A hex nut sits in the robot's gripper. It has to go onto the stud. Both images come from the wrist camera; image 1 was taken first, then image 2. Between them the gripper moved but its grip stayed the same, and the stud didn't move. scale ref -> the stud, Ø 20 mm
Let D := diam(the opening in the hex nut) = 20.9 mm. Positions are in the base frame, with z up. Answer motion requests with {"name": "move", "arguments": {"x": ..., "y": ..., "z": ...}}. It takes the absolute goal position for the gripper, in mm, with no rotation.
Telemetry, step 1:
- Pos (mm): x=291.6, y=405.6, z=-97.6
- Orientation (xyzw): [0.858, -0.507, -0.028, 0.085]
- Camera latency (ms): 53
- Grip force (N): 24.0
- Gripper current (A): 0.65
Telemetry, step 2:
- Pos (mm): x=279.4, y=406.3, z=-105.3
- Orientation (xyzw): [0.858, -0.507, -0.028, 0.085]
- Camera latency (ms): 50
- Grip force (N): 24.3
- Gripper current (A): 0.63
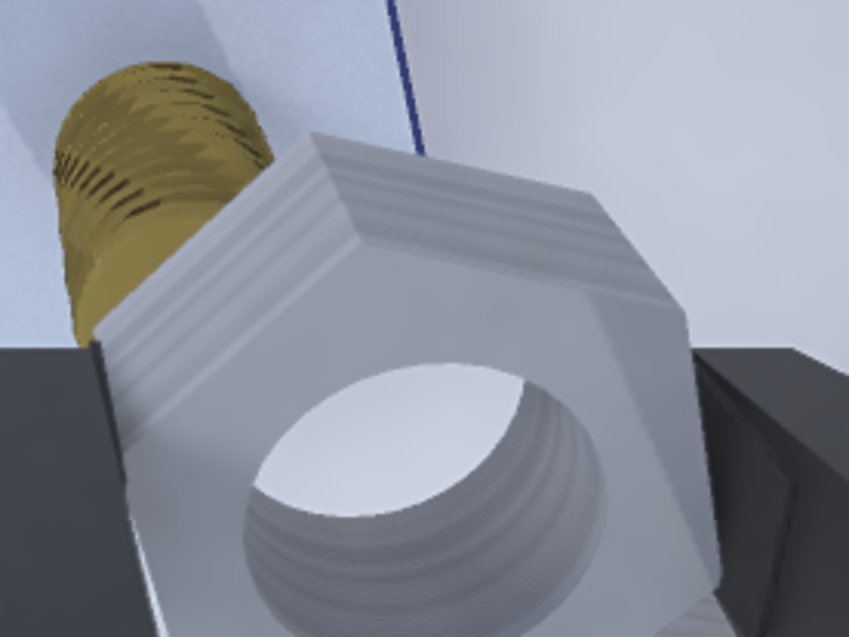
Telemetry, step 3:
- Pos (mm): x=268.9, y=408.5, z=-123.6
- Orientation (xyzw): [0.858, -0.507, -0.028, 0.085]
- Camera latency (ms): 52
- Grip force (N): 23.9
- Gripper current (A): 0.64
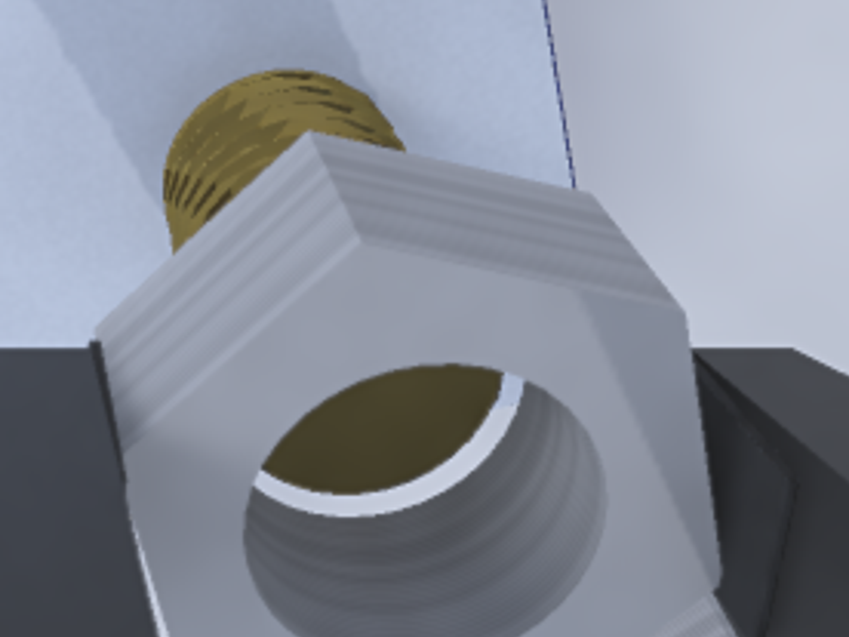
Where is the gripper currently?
x=268.9, y=408.5, z=-123.6
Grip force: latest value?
23.9 N
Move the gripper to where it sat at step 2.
{"name": "move", "arguments": {"x": 279.4, "y": 406.3, "z": -105.3}}
